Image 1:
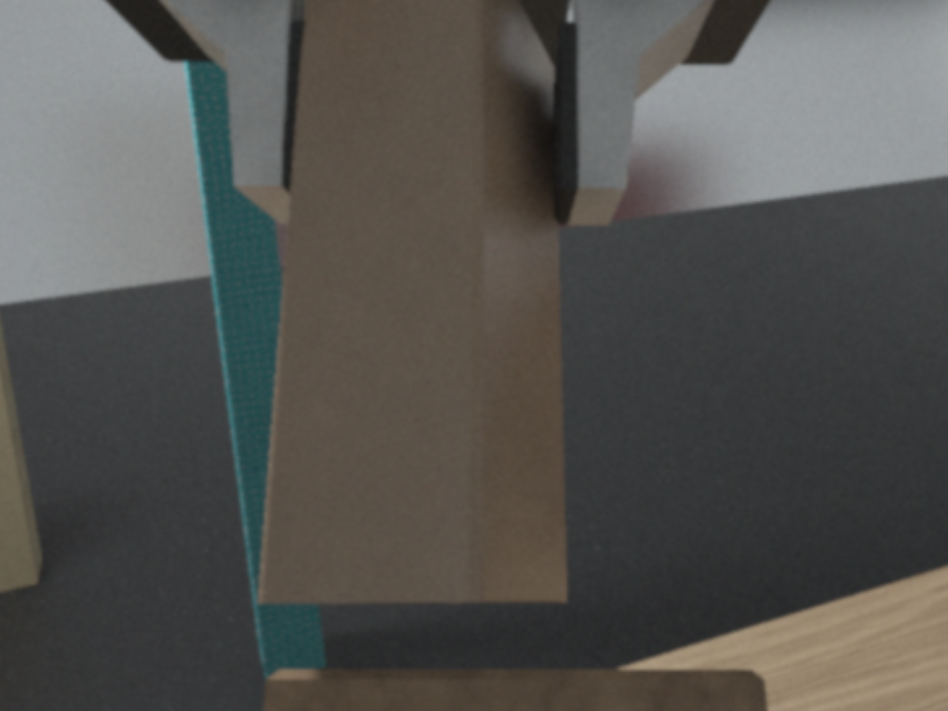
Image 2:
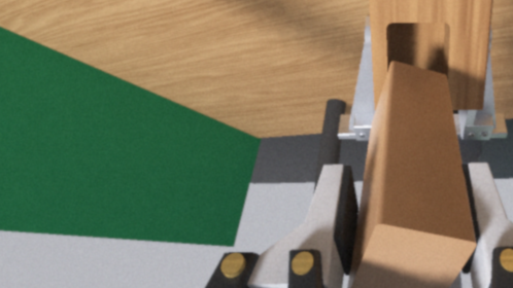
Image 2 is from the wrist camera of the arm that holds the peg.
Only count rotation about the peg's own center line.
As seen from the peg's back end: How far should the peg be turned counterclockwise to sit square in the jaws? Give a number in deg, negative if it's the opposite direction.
17
